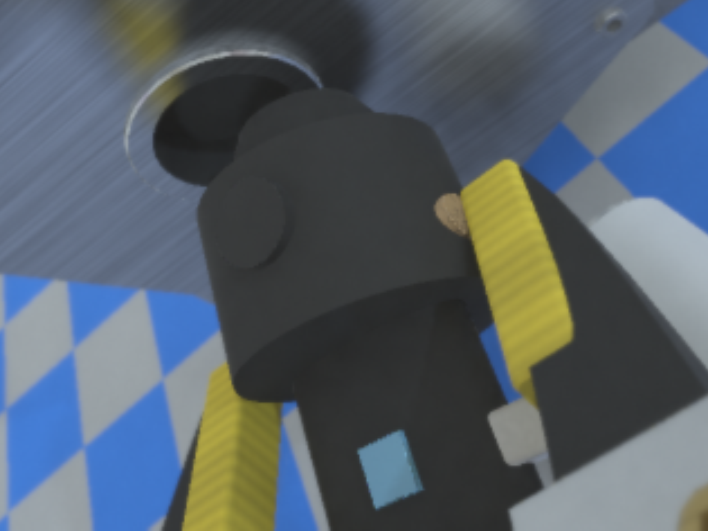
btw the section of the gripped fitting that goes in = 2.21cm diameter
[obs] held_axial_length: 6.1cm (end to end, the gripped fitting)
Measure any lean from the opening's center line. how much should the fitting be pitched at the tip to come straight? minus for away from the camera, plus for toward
-13°
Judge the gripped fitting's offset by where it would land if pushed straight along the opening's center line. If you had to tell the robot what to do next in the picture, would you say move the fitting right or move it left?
I'd say move it left.
